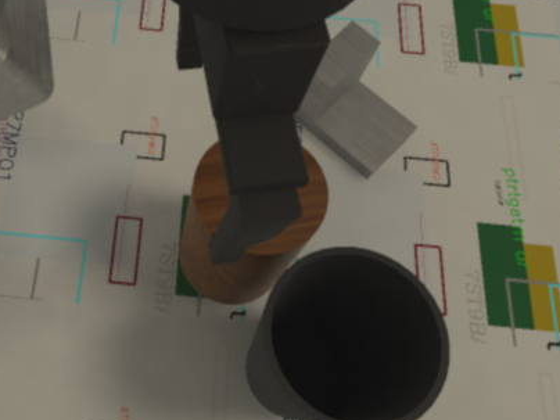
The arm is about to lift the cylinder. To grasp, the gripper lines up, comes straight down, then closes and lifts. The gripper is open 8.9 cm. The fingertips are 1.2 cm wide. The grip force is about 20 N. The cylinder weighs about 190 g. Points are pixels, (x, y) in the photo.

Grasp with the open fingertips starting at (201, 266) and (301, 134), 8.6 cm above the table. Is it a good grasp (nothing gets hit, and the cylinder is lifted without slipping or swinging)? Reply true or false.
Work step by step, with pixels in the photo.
Way in: clear.
The fingers overlap it by 1.6 cm from their tips.
Width at the pads: 6.3 cm
Once gripped, the pads press on it head-on.
Weight: about 190 g
Center of mass: (243, 226), 0.2 cm horizontally from the middle of where it's gripped
The pads can hold that.
Answer: true
